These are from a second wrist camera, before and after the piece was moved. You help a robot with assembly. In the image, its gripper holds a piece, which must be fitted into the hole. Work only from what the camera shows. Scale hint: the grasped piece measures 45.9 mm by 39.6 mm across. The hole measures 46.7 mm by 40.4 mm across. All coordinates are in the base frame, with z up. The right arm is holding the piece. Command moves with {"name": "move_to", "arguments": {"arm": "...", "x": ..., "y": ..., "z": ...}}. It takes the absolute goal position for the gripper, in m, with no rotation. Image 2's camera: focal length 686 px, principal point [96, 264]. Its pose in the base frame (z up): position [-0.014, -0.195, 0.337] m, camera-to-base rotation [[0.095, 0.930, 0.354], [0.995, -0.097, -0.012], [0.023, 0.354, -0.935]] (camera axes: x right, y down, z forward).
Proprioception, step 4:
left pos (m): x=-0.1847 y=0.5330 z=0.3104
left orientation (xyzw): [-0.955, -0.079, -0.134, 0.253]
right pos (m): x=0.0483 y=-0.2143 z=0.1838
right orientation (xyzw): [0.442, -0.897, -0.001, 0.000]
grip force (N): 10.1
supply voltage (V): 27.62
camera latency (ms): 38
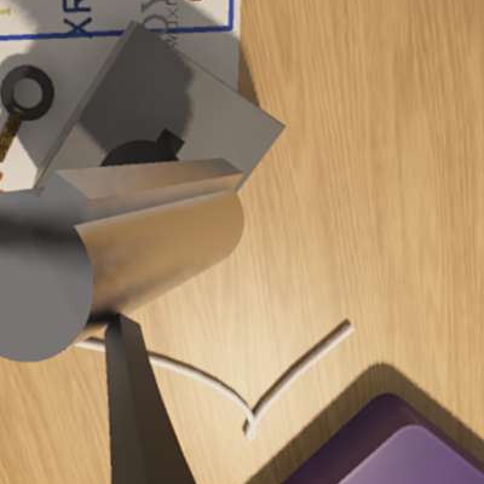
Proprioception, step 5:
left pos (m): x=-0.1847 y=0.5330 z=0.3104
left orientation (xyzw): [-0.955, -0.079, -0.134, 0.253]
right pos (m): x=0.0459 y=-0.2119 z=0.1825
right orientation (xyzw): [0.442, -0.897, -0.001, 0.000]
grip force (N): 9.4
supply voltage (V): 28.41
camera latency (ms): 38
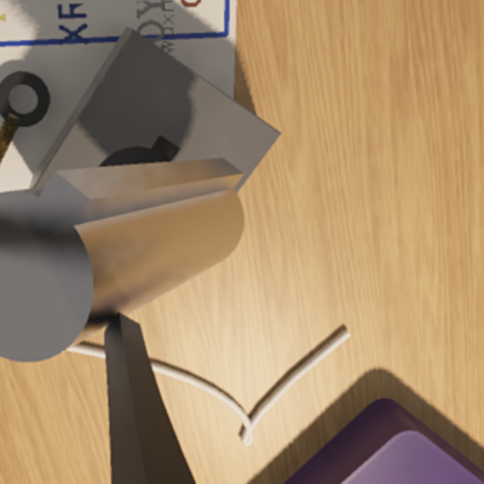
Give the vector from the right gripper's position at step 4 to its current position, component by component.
x=-0.0024 y=0.0024 z=-0.0013
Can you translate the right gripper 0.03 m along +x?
{"name": "move_to", "arguments": {"arm": "right", "x": 0.0759, "y": -0.2119, "z": 0.1825}}
